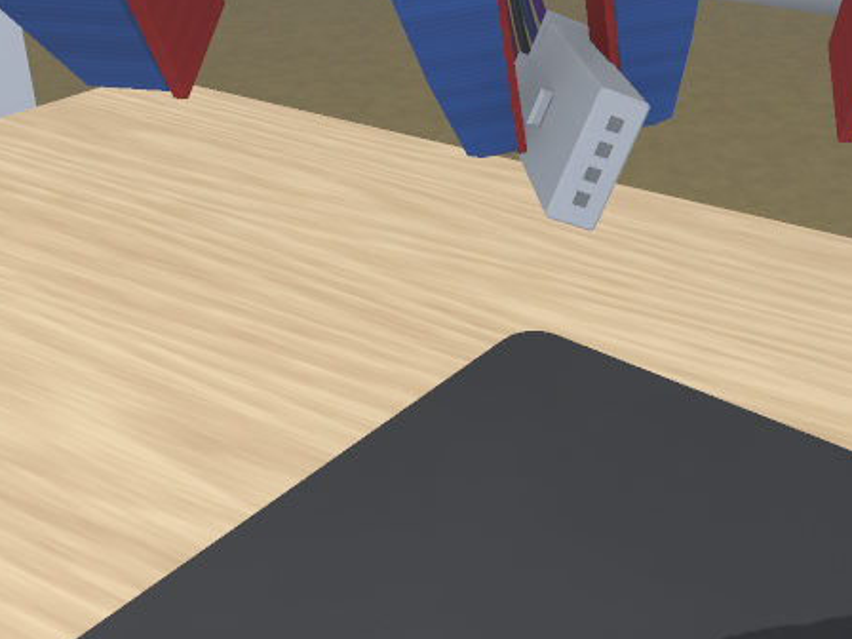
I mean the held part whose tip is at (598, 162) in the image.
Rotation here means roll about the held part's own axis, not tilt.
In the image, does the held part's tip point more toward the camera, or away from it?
Toward
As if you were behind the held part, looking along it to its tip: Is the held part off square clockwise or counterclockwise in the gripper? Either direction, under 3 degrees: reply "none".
Counterclockwise
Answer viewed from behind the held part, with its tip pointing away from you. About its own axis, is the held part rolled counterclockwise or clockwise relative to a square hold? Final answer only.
Counterclockwise
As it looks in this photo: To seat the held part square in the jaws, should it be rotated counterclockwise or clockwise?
Counterclockwise
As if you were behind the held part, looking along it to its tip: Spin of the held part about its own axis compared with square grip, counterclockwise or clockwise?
Counterclockwise
